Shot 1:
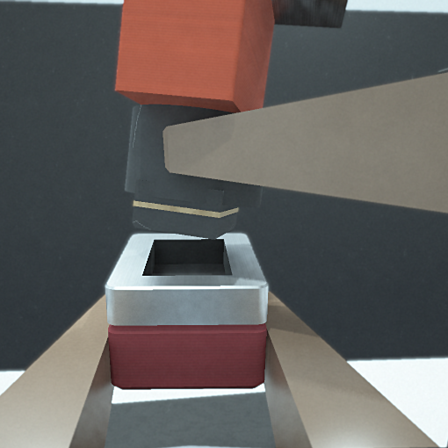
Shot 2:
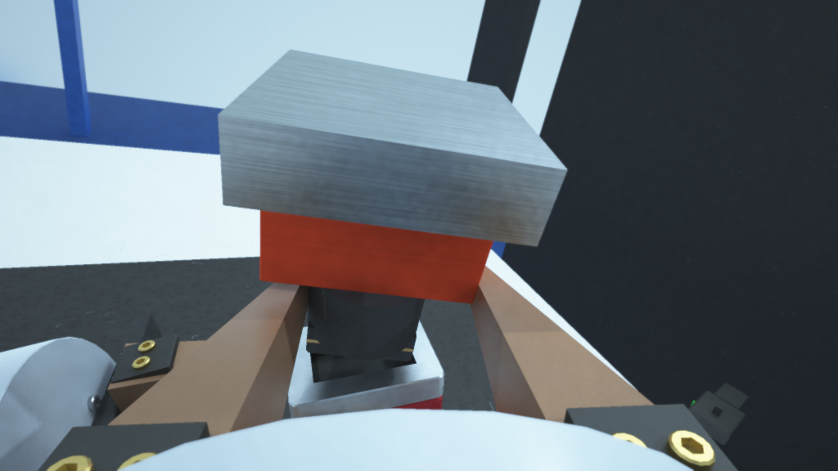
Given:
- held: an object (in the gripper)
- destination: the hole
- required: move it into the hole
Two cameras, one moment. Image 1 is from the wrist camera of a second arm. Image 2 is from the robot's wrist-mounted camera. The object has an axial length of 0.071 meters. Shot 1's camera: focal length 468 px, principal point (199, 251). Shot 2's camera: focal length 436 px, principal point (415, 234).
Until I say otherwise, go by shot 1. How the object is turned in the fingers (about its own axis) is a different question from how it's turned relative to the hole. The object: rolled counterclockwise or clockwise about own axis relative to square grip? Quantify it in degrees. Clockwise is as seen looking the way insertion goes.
0°
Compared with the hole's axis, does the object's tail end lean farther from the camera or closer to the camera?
farther
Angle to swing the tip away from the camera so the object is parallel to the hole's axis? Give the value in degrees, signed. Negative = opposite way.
7
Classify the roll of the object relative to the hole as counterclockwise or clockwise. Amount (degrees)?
13° clockwise
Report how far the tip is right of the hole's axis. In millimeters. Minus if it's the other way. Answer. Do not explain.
0.3
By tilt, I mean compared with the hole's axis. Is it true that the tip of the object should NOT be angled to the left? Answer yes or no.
yes
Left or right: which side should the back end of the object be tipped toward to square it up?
Left
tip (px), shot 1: (189, 228)
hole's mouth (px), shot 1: (188, 255)
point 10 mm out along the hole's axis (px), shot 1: (187, 214)
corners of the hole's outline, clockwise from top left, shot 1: (154, 239), (223, 239), (232, 275), (141, 275)
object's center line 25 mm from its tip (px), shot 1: (202, 120)
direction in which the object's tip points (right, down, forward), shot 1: [-0.12, 0.98, 0.15]
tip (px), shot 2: (360, 334)
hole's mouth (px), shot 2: (361, 351)
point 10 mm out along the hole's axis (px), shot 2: (360, 325)
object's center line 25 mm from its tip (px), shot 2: (371, 268)
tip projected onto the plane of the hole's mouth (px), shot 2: (361, 351)
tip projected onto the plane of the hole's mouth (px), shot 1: (189, 255)
